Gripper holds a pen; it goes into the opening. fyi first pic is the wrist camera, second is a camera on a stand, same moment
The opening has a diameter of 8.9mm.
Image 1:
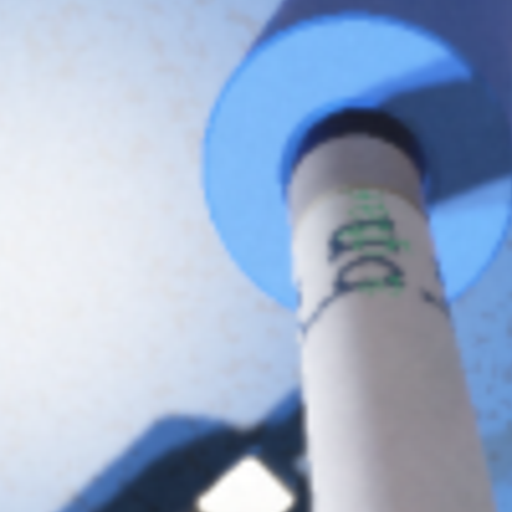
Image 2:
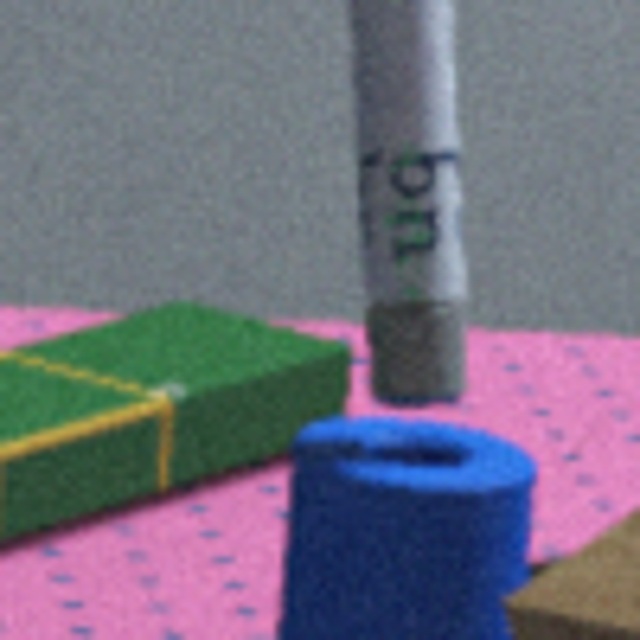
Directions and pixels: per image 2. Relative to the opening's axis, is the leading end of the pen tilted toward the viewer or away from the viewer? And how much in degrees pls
toward, 9.0 degrees
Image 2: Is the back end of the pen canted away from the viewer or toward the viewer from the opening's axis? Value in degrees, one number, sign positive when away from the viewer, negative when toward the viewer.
9.0
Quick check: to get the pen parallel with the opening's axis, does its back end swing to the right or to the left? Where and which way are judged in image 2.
right
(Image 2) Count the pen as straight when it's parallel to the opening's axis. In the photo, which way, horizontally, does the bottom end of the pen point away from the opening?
Right
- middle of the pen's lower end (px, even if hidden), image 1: [355, 193]
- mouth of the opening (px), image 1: [359, 178]
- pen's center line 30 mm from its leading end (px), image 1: [394, 442]
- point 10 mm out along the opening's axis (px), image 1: [347, 220]
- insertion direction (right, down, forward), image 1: [0.00, -0.44, 0.90]
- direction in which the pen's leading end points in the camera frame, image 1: [-0.13, -0.57, 0.81]
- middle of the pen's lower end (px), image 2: [419, 404]
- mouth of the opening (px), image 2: [415, 449]
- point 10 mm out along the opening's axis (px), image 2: [425, 334]
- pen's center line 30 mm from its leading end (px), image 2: [401, 46]
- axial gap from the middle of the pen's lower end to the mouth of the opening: 4.0 mm
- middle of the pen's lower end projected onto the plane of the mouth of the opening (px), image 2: [415, 450]
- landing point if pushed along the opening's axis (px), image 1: [359, 177]
